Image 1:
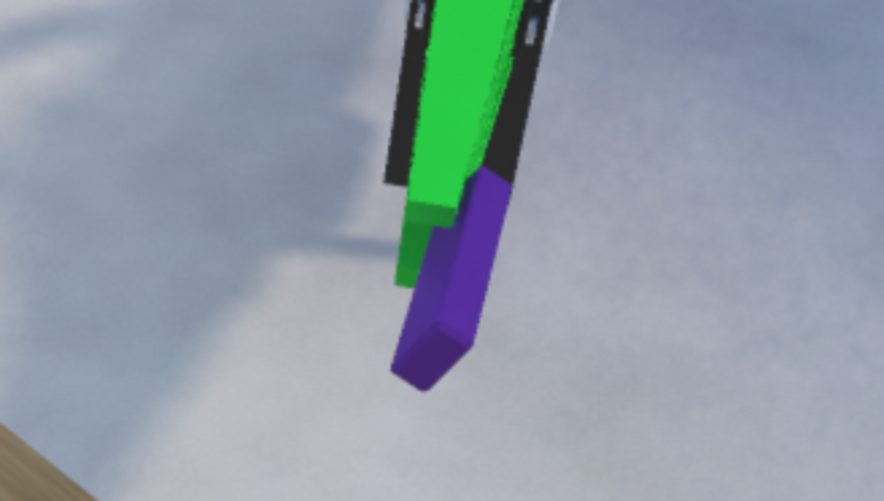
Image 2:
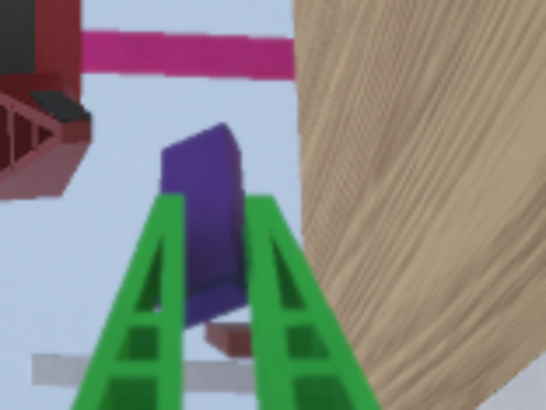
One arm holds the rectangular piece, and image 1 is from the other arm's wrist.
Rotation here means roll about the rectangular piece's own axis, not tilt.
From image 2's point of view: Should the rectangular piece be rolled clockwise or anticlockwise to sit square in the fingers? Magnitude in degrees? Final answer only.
27° clockwise
